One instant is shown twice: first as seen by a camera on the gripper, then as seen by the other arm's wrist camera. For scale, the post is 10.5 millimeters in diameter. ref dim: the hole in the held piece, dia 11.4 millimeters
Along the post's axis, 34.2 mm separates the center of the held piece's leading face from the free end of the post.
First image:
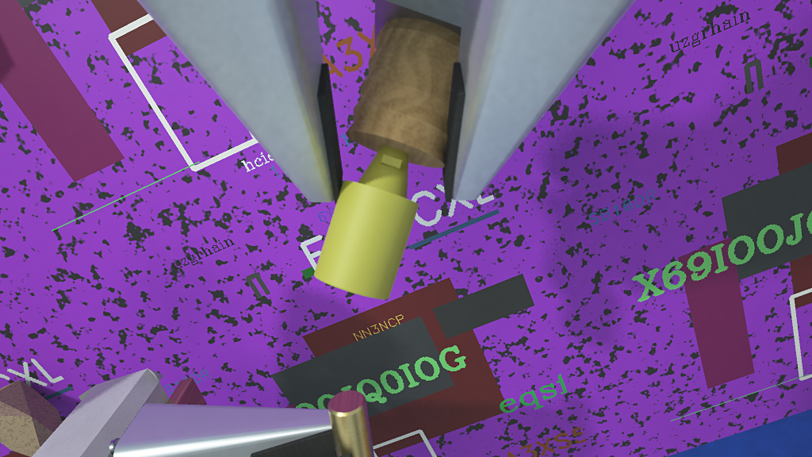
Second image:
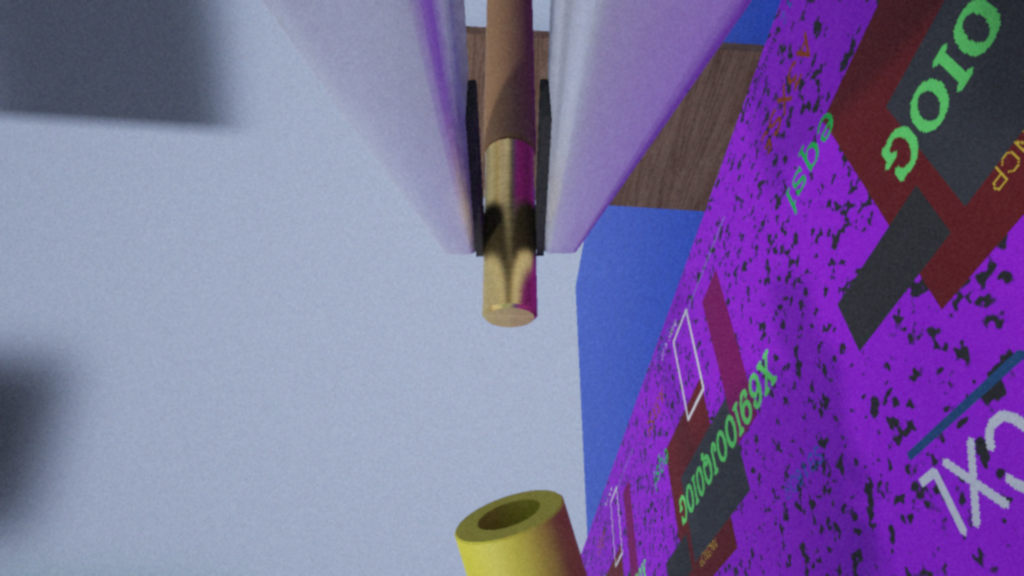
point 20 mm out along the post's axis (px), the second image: (509,423)
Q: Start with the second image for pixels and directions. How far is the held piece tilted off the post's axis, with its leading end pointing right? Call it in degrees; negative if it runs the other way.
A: -17.0
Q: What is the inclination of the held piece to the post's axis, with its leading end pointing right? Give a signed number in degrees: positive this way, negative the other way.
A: -17.0
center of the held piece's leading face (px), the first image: (351,286)
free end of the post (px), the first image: (346,401)
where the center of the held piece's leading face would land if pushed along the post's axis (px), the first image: (368,398)
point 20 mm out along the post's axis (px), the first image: (335,338)
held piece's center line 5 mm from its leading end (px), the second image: (517,541)
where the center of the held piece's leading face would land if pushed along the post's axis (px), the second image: (508,330)
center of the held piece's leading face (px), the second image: (508,514)
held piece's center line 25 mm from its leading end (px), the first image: (382,191)
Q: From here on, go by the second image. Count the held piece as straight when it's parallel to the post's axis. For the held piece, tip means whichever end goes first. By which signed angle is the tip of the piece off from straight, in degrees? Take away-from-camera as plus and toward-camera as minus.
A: -25.5°
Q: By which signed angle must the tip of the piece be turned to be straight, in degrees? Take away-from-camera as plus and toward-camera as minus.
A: +25.5°
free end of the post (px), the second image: (509,318)
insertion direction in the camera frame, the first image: [0.10, 0.94, 0.33]
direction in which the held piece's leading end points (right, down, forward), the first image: [-0.31, 0.95, 0.00]
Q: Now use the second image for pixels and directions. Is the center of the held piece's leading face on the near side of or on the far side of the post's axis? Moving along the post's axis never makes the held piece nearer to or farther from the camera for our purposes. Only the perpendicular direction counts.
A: far side
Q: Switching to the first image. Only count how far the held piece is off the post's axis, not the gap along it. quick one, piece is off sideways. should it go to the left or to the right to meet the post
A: to the left
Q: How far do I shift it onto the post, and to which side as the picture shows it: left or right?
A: 6.0 mm to the left
